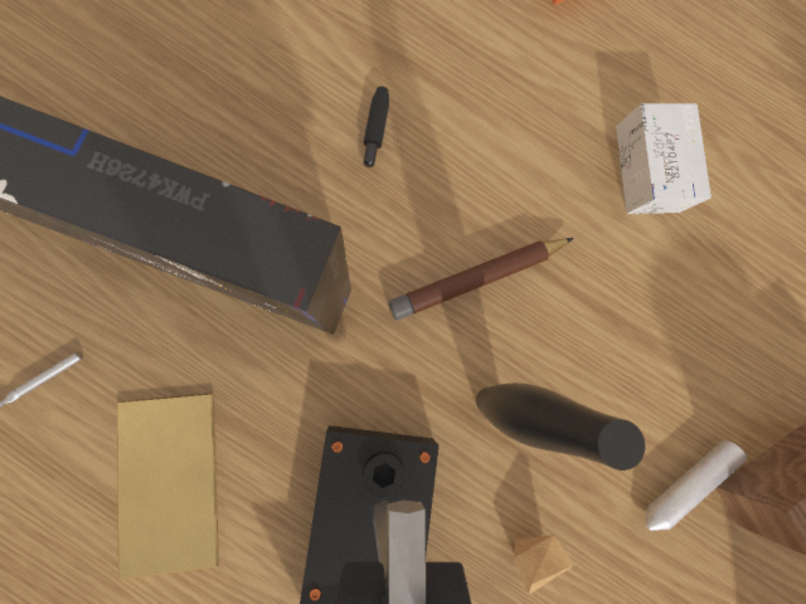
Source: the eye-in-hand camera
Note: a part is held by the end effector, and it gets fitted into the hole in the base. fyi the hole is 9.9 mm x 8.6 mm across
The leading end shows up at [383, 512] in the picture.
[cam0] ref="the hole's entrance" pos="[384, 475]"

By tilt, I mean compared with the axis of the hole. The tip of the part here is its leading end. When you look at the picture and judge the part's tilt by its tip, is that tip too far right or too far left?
The tip is too far left.
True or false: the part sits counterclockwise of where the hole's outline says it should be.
True.
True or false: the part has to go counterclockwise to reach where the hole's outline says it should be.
False.
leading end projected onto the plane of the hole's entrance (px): [381, 498]
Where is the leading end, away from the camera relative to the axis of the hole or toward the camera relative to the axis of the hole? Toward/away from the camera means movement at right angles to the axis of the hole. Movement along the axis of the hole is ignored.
away
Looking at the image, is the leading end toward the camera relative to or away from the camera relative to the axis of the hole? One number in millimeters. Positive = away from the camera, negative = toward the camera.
+8
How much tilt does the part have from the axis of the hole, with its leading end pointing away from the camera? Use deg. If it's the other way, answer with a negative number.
-1
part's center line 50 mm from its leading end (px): [399, 581]
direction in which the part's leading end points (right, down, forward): [-0.12, 0.12, 0.99]
